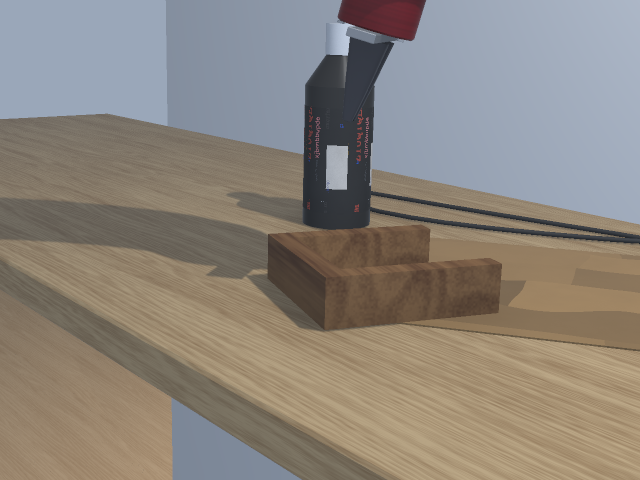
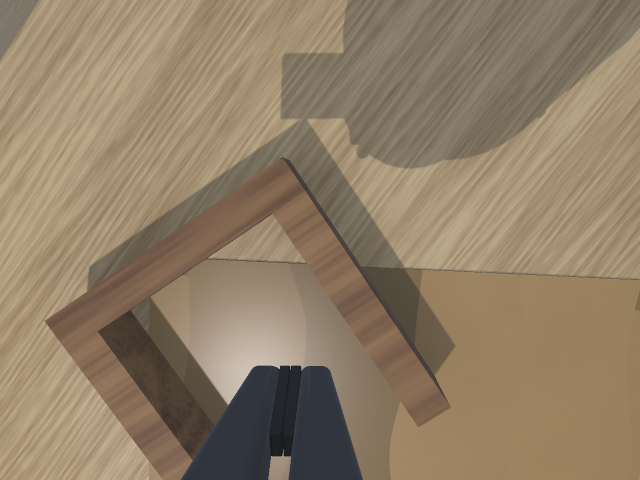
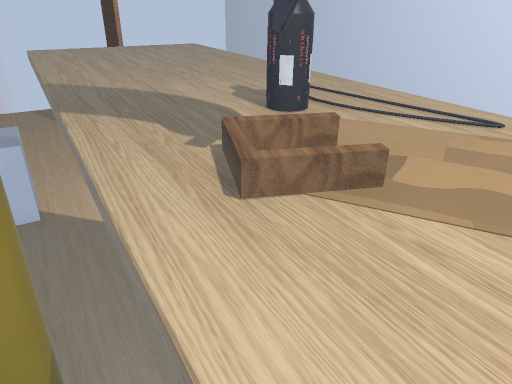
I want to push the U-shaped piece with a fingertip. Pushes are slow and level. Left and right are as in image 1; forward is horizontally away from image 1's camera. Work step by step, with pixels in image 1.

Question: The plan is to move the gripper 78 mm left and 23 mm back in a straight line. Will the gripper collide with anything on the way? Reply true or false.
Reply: Path of the gripper's tip: (348, 120) to (236, 121)
Height above the table: 119 mm to 119 mm
Nothing is in the way.
Answer: false
